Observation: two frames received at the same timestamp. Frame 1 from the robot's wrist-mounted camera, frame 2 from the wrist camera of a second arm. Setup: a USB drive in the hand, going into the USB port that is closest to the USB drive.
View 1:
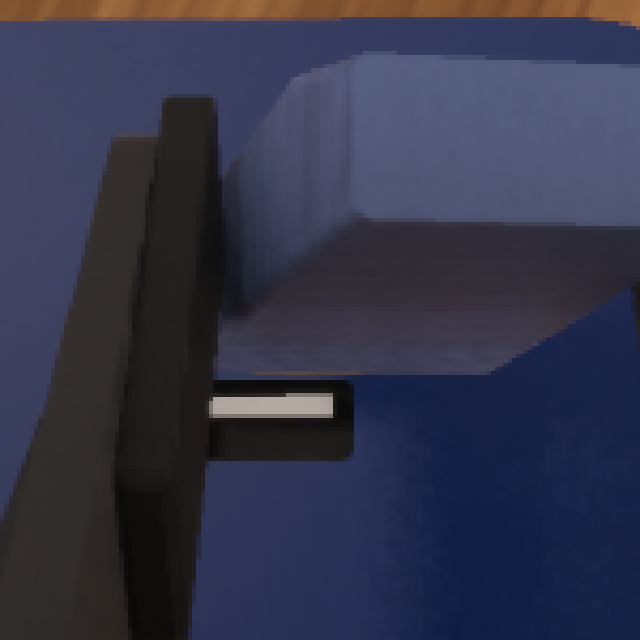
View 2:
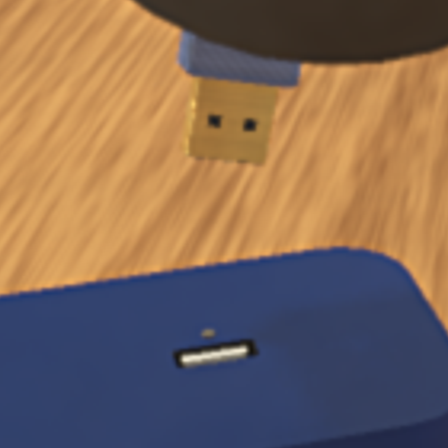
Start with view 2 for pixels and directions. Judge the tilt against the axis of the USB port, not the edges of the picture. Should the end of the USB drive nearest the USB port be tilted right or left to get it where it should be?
right

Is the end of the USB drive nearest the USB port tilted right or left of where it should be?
left

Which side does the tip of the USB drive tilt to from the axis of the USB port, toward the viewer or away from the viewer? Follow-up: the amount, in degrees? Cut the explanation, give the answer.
11° toward

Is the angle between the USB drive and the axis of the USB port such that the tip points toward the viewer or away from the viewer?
Toward

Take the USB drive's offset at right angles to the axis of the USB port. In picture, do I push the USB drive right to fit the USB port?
No

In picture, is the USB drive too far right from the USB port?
Yes

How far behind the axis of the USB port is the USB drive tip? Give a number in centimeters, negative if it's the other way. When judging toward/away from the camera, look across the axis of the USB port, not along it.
0.56

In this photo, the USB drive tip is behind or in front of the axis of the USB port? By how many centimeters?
0.56 cm behind
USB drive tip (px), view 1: (296, 335)
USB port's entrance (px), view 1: (262, 420)
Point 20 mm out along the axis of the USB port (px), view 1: (239, 424)
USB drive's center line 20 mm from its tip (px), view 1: (375, 264)
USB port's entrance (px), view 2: (215, 353)
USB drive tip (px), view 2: (222, 157)
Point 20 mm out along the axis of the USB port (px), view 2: (206, 235)
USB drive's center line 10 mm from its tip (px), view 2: (234, 90)
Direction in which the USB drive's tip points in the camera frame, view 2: [-0.20, 0.95, 0.23]
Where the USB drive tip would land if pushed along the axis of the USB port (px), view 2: (234, 332)
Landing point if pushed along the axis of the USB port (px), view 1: (319, 343)
